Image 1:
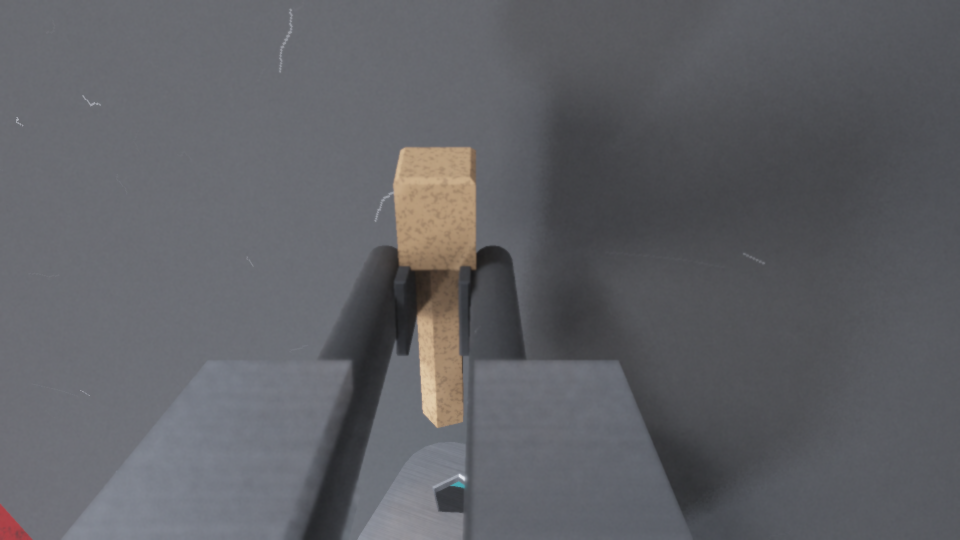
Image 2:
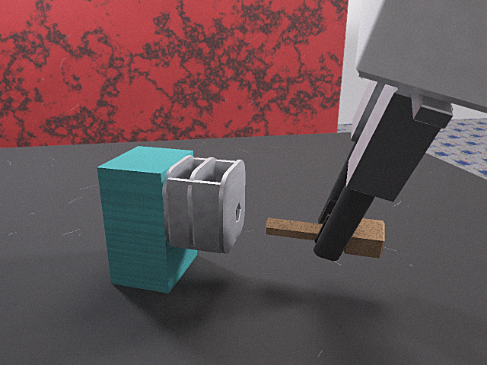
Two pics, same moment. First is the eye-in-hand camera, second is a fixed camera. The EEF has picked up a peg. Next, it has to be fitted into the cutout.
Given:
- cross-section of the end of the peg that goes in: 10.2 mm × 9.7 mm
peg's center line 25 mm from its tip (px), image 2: (308, 230)
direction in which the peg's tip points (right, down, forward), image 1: [0.00, 0.83, 0.55]
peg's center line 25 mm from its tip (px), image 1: (442, 332)
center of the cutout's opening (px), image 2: (238, 213)
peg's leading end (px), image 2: (267, 225)
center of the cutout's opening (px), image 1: (456, 494)

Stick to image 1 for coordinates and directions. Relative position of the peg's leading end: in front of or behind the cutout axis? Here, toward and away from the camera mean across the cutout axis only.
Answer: behind
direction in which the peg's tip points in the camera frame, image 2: [-0.97, -0.10, 0.24]
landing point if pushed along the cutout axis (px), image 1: (446, 460)
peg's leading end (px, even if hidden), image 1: (445, 413)

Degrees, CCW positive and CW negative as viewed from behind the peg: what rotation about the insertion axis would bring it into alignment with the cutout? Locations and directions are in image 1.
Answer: -22°

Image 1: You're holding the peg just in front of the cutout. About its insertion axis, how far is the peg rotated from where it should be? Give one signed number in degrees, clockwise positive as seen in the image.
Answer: -22°
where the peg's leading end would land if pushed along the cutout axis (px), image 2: (241, 222)

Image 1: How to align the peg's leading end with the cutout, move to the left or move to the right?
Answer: right
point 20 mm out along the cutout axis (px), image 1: (454, 435)
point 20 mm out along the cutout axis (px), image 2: (271, 217)

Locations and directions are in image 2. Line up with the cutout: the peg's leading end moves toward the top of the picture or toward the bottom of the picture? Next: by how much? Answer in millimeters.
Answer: 5.3 mm up
